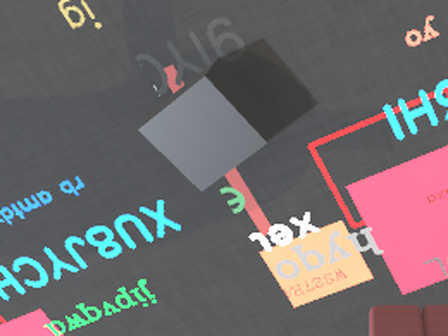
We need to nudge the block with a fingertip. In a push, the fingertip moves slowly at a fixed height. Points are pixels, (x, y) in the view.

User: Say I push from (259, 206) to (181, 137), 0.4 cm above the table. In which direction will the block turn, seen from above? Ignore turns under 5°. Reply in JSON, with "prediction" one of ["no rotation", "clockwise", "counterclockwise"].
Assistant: {"prediction": "clockwise"}
